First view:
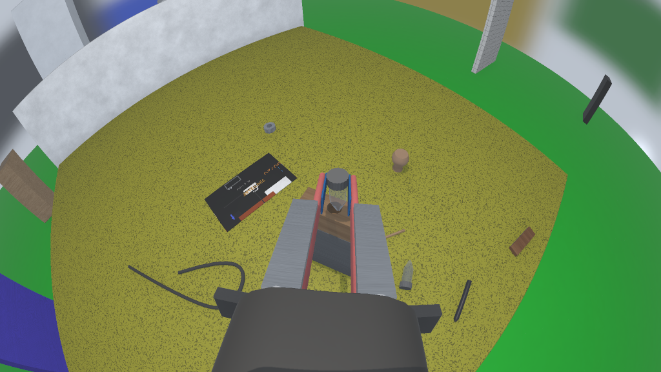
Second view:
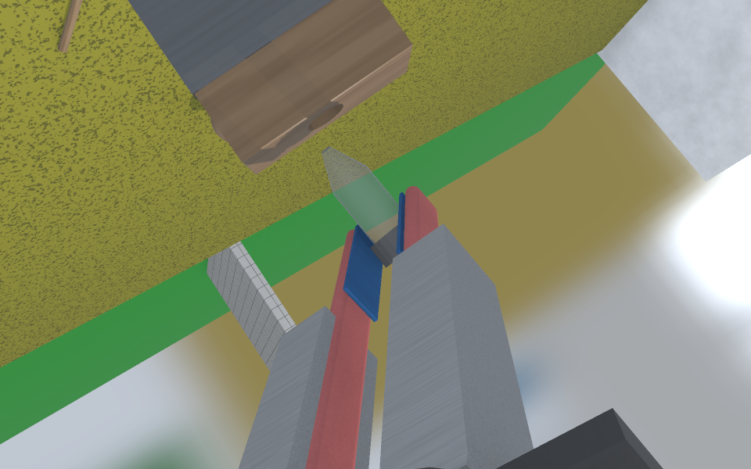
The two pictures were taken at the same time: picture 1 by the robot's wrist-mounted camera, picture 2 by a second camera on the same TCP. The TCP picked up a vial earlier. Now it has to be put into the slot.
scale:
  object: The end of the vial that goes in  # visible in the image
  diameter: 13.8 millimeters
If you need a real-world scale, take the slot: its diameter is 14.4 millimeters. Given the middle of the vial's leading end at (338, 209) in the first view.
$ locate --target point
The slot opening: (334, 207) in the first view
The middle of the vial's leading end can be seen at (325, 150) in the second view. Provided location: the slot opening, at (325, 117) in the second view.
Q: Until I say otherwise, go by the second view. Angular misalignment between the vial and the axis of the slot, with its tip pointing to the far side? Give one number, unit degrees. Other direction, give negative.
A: 0

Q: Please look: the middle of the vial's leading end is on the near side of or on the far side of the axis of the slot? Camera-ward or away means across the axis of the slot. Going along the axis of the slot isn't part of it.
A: Near side

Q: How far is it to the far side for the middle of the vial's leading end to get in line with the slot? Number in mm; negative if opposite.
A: 8.5

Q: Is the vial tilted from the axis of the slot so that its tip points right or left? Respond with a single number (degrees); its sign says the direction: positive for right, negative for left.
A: -4

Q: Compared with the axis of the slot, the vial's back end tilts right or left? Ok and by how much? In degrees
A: 4° right
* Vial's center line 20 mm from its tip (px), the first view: (337, 194)
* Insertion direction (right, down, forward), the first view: [-0.03, 0.68, 0.73]
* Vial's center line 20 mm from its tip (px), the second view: (365, 198)
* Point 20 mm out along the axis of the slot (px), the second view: (360, 166)
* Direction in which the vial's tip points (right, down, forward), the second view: [-0.63, -0.78, 0.04]
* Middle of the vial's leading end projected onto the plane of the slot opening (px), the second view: (306, 122)
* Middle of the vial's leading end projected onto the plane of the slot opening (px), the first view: (337, 216)

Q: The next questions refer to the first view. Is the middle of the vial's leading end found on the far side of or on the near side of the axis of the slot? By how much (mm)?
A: 9.9 mm to the near side

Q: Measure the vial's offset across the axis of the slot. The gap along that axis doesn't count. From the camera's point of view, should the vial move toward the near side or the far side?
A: Toward the far side.
